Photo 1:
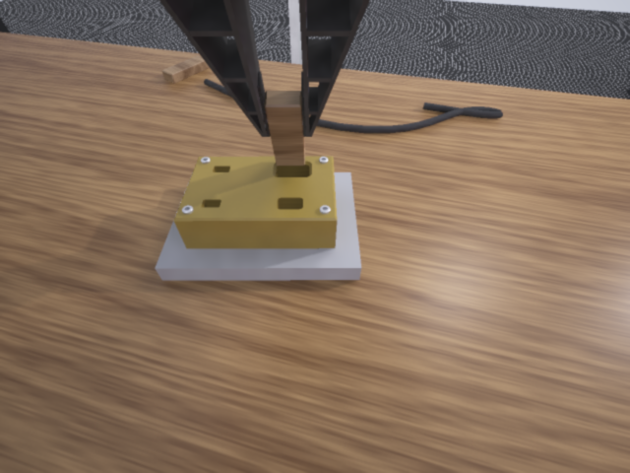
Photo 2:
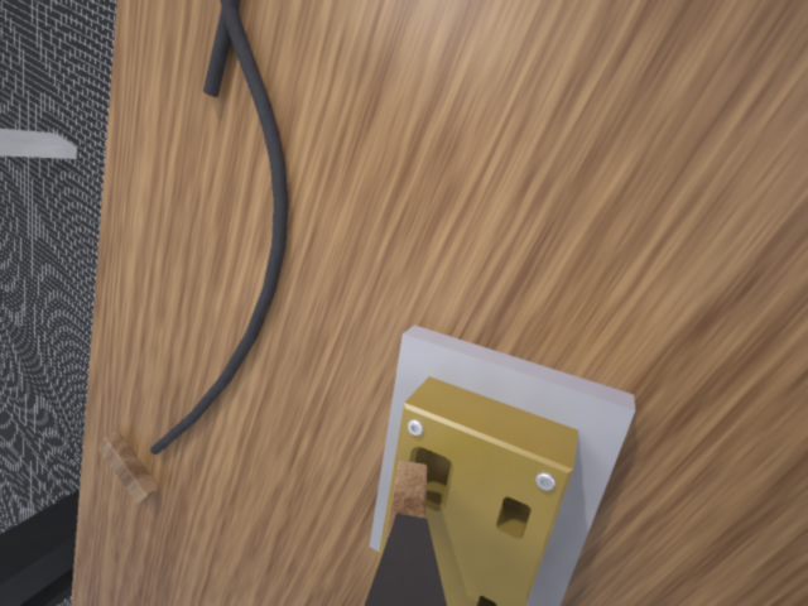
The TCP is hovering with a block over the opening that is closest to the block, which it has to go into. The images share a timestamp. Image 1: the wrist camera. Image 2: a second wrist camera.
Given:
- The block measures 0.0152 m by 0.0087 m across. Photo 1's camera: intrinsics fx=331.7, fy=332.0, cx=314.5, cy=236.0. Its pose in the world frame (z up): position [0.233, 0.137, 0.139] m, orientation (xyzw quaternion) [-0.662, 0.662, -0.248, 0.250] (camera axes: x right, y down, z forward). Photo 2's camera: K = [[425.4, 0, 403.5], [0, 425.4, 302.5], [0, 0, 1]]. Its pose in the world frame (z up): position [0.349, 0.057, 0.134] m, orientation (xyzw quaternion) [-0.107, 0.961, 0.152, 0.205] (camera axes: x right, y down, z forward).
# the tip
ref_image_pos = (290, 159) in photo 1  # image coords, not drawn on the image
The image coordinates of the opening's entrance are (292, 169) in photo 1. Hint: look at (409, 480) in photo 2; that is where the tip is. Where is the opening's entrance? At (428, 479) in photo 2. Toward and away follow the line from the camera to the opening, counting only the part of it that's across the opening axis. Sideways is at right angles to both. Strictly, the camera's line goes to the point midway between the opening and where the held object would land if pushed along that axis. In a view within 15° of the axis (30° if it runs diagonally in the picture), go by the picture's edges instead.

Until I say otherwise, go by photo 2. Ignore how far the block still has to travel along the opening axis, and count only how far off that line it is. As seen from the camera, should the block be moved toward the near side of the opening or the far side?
near
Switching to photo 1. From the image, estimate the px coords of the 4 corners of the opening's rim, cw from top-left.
(276, 162), (309, 162), (309, 175), (274, 175)
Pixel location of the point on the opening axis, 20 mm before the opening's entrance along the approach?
(290, 135)
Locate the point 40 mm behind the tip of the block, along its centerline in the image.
(284, 104)
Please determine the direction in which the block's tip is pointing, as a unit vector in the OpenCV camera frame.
[0.00, 0.35, 0.94]
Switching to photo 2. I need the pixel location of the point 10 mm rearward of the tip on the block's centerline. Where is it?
(407, 506)
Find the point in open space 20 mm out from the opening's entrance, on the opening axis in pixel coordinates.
(399, 525)
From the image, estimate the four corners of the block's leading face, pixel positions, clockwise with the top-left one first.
(401, 460), (424, 464), (417, 499), (395, 495)
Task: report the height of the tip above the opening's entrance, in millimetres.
2.7 mm
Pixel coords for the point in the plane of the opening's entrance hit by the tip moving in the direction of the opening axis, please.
(413, 475)
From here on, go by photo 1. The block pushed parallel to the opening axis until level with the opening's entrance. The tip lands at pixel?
(291, 163)
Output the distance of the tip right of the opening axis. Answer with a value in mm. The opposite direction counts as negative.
-0.6
